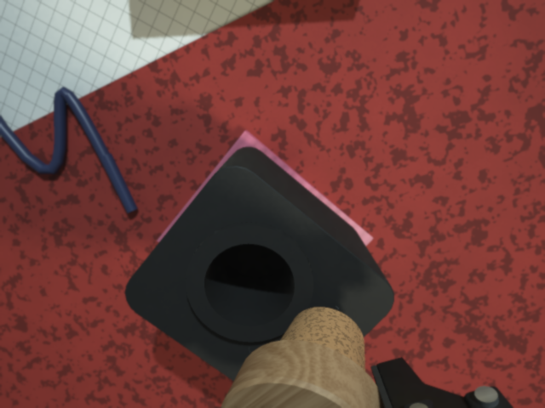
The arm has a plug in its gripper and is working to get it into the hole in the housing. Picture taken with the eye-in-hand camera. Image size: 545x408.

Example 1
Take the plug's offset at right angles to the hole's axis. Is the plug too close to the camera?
No.
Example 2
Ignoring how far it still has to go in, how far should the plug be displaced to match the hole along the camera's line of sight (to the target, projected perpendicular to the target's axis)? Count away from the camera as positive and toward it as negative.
-19.5 mm
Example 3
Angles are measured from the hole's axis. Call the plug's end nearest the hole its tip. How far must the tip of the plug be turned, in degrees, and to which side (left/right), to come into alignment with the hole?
17.7 degrees, left
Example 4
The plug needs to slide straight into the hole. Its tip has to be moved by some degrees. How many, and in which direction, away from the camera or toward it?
5.6 degrees, away from the camera.
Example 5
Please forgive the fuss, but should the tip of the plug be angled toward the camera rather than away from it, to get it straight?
No
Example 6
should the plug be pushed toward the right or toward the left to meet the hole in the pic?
toward the left
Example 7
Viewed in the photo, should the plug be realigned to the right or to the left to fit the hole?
Left
